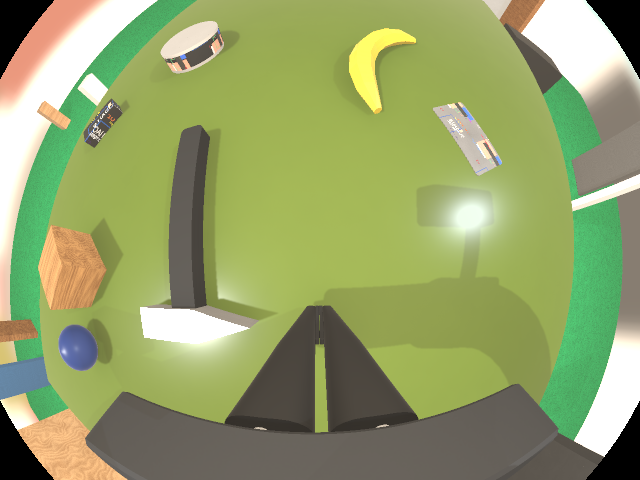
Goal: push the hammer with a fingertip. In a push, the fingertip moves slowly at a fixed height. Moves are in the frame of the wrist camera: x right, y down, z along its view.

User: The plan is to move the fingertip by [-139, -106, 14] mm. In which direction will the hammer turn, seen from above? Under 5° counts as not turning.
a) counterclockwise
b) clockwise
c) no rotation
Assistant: a
